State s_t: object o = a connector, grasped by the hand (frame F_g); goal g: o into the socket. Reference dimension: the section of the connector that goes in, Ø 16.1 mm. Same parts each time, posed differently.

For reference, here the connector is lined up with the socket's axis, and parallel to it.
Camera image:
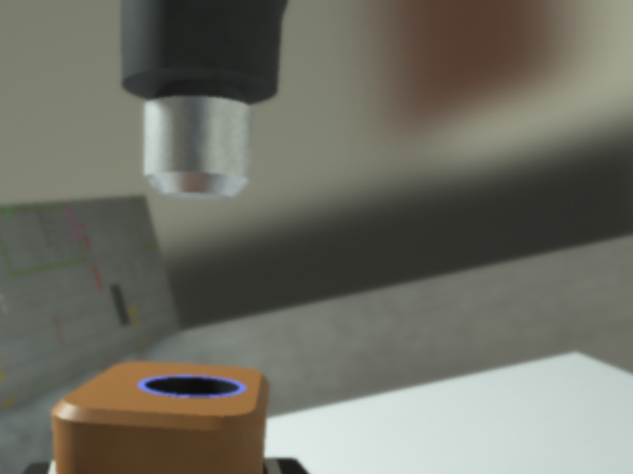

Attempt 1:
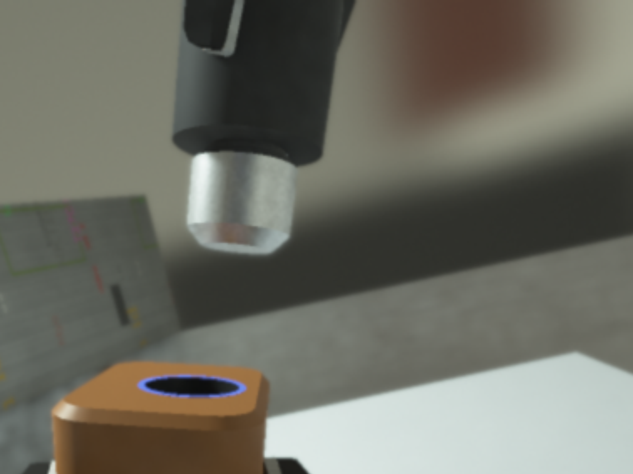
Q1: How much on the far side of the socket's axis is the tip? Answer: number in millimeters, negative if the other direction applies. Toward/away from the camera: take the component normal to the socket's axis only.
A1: -1.4

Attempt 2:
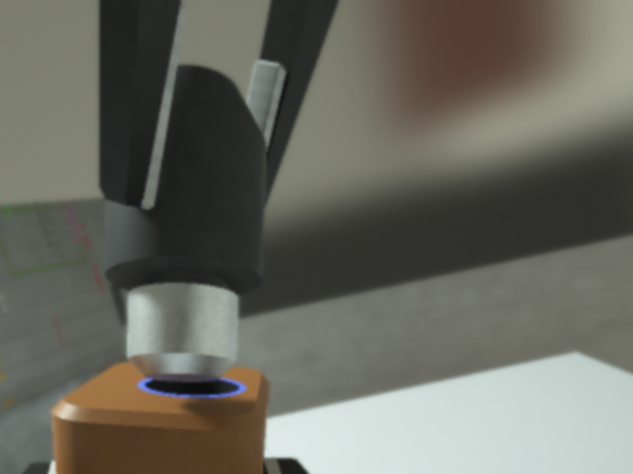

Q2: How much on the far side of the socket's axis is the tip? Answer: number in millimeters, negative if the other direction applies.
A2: -14.7

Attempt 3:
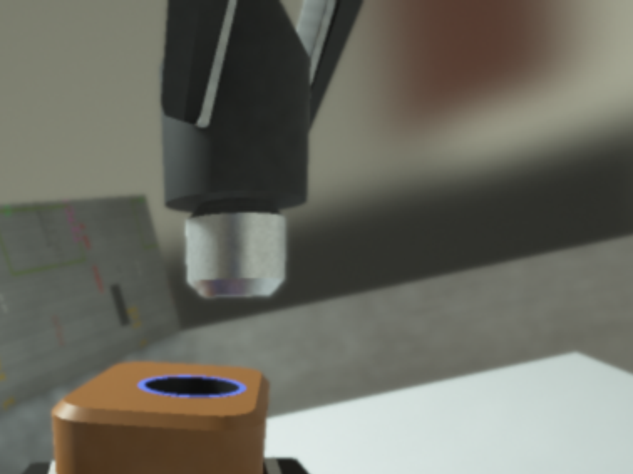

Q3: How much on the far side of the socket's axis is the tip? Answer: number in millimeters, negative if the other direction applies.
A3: 2.1

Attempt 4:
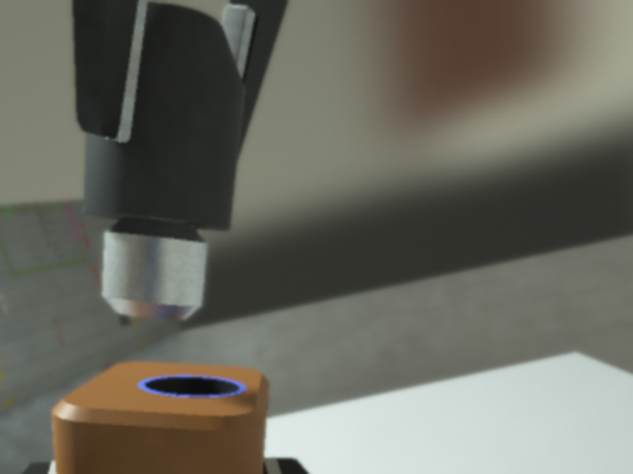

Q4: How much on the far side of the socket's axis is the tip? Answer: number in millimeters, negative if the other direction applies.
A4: -1.1
